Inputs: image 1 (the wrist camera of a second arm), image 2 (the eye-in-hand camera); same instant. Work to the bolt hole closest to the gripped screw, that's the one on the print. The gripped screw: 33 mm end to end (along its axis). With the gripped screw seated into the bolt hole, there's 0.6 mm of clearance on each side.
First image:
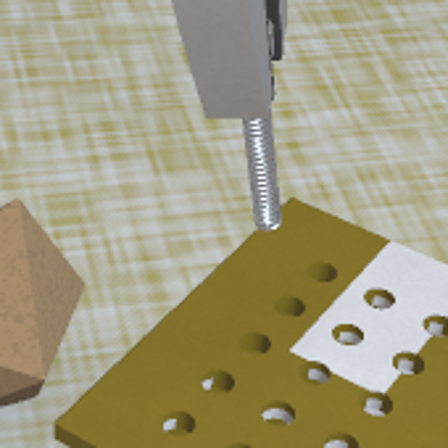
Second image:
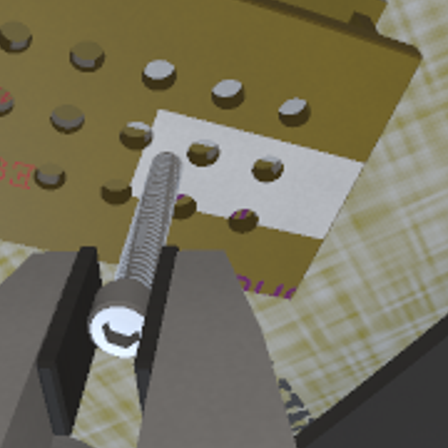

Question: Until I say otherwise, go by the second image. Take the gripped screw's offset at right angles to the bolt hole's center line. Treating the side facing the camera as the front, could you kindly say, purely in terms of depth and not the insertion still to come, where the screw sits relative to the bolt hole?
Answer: In front of it
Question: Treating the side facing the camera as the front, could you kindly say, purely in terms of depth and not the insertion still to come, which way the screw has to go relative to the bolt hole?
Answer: Toward the back
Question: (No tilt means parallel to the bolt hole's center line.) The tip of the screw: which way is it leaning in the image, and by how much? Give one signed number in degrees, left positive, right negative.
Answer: -9.5°
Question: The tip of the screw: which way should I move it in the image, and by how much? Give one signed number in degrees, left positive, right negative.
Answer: 9.5°
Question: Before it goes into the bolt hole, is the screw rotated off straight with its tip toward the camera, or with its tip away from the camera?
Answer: It's rotated with its tip away from the camera.
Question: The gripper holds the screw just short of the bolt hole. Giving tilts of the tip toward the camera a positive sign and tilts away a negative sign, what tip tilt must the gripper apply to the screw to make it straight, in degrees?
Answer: +9.9°
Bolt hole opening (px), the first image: [255, 343]
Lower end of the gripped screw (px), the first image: [268, 221]
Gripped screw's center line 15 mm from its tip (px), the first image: [259, 142]
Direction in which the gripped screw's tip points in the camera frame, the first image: [0.17, 0.55, 0.81]
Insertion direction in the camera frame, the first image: [-0.03, 0.66, 0.75]
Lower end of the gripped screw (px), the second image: [167, 165]
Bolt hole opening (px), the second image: [159, 76]
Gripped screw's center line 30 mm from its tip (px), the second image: [127, 309]
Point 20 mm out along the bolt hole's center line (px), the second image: [165, 152]
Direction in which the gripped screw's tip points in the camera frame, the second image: [-0.02, -0.46, 0.89]
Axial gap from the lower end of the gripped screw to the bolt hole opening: 24 mm
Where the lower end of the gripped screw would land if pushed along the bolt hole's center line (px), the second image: [159, 71]
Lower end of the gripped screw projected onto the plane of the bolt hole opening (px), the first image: [250, 342]
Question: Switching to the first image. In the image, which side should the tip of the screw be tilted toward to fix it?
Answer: Left
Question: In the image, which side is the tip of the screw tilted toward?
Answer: Right
